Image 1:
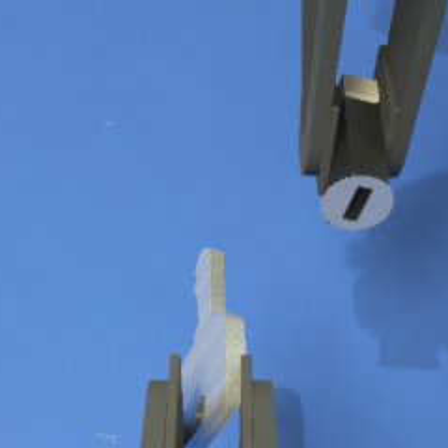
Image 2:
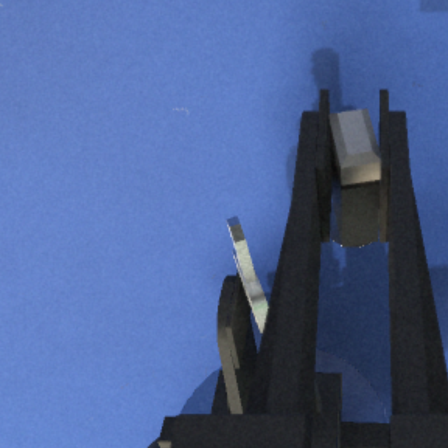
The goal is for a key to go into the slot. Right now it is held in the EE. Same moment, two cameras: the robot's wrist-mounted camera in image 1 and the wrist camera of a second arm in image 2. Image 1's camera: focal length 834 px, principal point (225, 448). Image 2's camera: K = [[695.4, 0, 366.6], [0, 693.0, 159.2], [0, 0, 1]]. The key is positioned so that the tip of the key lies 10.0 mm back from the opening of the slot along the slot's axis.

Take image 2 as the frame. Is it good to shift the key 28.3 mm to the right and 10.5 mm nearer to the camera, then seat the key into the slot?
No. Tilt the key's back end 5° further from the camera, pivoting on its tip. Twist it 12° anticlockwise, as seen from its back end. Then make that move, and guide it straight in.

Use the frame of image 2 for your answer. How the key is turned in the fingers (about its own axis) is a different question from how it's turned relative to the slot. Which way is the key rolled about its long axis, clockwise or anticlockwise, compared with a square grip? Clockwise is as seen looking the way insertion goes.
Clockwise
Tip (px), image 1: (207, 254)
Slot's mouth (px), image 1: (357, 204)
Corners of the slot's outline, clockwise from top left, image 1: (357, 185), (373, 189), (356, 221), (341, 218)
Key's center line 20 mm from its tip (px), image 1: (209, 328)
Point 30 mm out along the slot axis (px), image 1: (366, 321)
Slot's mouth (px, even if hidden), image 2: (354, 219)
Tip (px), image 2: (233, 221)
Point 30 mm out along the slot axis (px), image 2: (353, 279)
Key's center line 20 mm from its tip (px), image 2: (245, 265)
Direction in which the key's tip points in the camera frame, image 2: [-0.02, -0.65, -0.76]
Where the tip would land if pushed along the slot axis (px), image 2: (227, 199)
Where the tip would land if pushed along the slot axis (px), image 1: (209, 218)

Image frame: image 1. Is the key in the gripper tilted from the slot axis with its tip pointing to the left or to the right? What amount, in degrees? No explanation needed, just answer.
3° left
